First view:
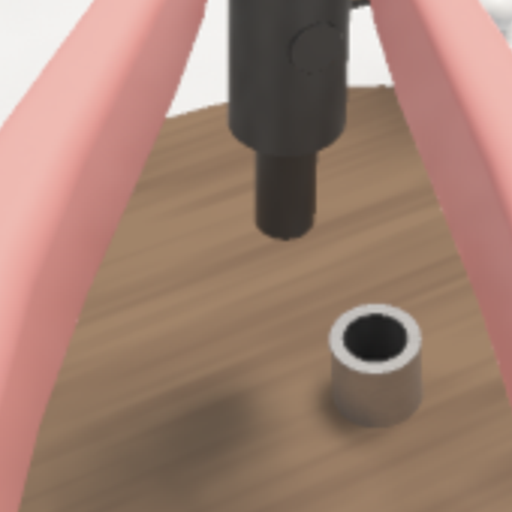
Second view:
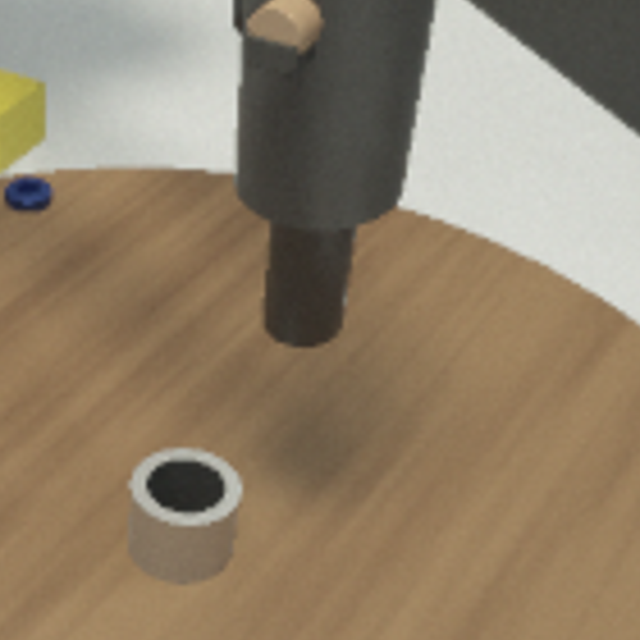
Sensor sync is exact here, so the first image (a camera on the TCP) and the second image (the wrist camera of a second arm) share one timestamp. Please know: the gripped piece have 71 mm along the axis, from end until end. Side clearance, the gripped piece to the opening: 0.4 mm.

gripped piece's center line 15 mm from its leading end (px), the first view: (286, 112)
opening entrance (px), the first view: (375, 337)
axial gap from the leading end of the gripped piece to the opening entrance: 16.8 mm
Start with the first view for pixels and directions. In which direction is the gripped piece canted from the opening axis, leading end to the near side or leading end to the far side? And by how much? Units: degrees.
0 deg
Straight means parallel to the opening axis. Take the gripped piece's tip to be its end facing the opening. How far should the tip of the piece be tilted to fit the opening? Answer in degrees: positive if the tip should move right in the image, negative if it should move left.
+4°
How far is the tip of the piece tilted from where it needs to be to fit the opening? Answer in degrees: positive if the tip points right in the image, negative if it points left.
-4°
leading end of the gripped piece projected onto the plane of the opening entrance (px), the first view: (292, 332)
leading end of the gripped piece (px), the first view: (284, 220)
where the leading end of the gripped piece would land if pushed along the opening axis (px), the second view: (277, 462)
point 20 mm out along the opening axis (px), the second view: (203, 316)
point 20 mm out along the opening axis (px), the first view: (369, 202)
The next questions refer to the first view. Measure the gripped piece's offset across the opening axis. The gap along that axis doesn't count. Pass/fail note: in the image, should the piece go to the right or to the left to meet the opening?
To the right
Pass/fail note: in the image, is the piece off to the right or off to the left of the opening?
Off to the left
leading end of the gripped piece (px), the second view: (302, 323)
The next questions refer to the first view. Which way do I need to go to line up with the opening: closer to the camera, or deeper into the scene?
Closer to the camera.
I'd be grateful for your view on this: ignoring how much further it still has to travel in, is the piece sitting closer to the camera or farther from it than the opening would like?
farther
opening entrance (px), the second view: (186, 485)
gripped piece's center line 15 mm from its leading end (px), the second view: (319, 173)
